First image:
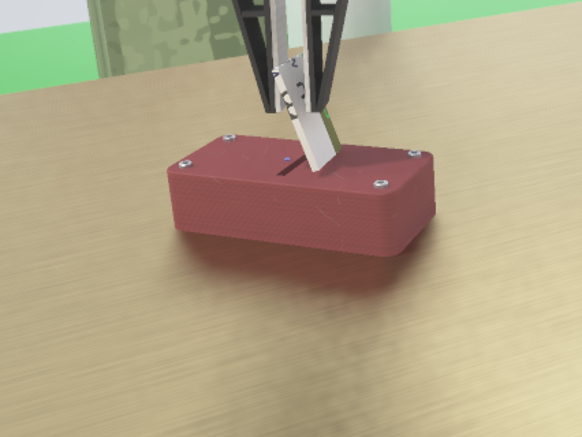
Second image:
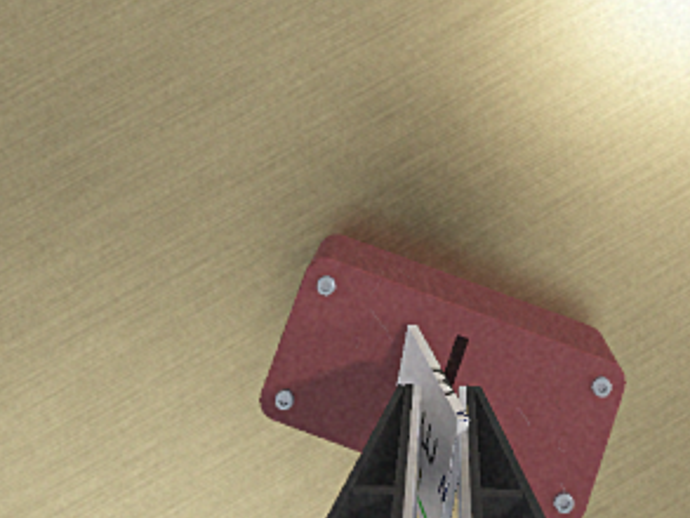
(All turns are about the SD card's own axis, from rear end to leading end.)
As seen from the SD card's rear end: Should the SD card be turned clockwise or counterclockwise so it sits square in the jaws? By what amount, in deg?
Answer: 9.8° counterclockwise
